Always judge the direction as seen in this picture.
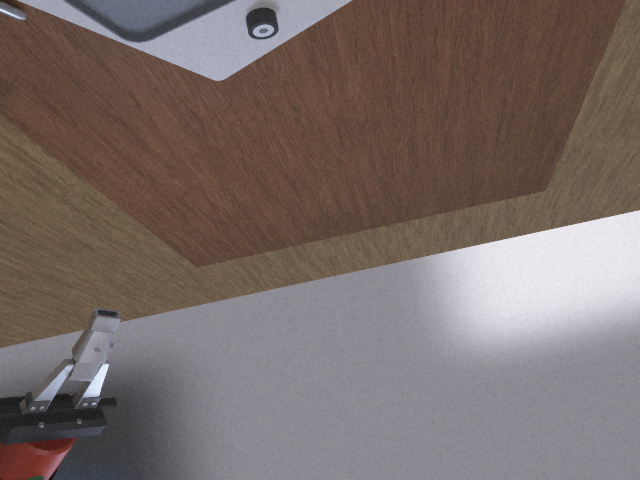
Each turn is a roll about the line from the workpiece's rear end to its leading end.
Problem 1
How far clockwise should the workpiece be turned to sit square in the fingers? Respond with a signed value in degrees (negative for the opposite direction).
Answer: -9.0
